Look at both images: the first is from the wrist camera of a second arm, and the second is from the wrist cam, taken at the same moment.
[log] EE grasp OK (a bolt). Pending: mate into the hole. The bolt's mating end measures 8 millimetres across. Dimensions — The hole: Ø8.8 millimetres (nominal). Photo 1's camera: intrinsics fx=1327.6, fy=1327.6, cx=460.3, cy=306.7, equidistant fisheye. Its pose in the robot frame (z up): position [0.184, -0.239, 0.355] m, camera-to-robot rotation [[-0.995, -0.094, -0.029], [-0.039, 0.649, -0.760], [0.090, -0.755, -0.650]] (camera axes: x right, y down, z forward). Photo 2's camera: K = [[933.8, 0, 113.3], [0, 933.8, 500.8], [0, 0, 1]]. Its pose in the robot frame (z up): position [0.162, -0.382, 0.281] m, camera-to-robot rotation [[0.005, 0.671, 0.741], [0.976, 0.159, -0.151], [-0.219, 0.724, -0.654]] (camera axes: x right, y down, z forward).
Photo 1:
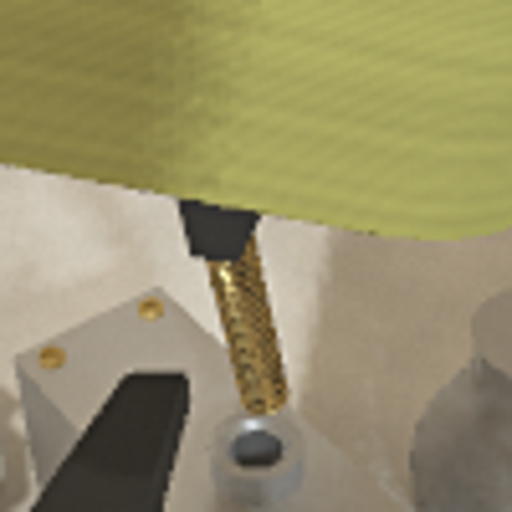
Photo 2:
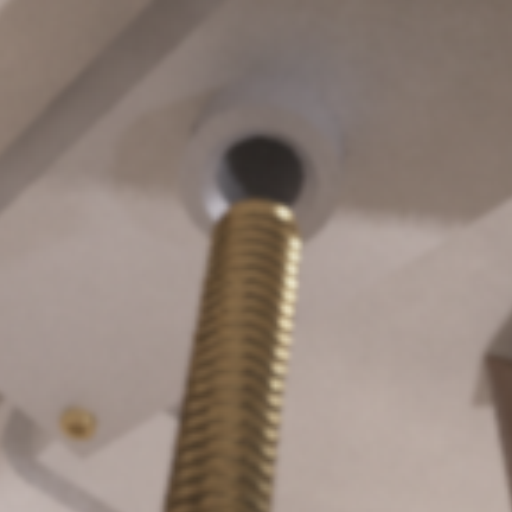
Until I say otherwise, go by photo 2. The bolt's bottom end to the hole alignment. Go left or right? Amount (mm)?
0.8 mm left
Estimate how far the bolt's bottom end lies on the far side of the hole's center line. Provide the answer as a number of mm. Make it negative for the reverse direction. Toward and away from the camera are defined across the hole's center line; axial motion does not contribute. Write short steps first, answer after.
Photo 2: tip at (256, 233), hole at (258, 185)
Photo 1: tip at (265, 399), hole at (256, 443)
Let g be the gap along the axis, d the offset away from photo 2's camera, and s the offset to the right in photo 2
s ≈ 0.8 mm
In photo 2 it looks 4.0 mm out along the axis: 0.48 g + 0.87 d - 0.01 s = 4.0
In photo 1 it looks 7.0 mm out along the axis: 0.68 g + 0.19 d - 0.7 s = 7.0
Solving: g = 11.6 mm, d = -1.8 mm
=> -1.8
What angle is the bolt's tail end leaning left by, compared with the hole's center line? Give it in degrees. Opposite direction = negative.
-3
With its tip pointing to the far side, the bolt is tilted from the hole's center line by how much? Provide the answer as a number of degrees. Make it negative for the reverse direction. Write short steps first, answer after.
If it were straight, the bolt would be seen about 32° from end-on
It's seen about 40° from end-on
Its tail end leans 40 - 32 = 8° to the far side, so its tip points to the near side
=> -8
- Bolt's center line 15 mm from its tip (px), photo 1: (249, 330)
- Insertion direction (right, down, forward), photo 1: [-0.09, 0.75, 0.65]
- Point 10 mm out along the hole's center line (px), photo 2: (245, 240)
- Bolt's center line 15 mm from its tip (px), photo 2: (238, 360)
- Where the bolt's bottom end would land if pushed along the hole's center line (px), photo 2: (270, 168)
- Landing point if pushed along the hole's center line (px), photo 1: (266, 449)
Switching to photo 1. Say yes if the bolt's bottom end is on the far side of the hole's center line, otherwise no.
No
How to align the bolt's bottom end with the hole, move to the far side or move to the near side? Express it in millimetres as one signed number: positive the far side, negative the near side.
1.3
